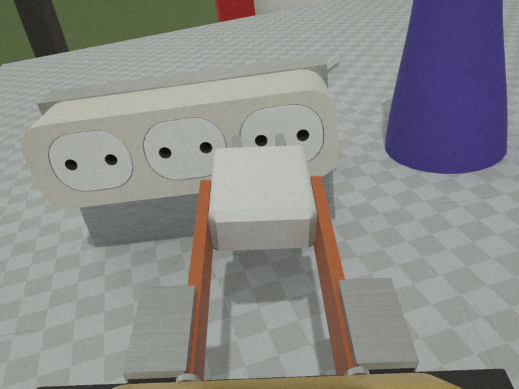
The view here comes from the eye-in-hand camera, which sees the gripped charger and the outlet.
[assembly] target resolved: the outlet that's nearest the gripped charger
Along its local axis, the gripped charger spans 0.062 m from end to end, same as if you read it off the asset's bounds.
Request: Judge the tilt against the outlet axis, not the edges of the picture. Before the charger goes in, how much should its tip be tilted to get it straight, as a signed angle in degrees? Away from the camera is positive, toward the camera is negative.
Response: +6.6°
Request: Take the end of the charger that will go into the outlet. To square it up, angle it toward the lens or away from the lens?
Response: Away from the lens
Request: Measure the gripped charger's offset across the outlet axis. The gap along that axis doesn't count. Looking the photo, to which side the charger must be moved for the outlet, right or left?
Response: Right
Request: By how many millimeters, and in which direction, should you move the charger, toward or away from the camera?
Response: 4 mm away from the camera
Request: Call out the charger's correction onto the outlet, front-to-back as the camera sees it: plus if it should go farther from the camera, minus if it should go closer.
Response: +4 mm
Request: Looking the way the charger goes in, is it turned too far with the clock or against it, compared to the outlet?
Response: With it
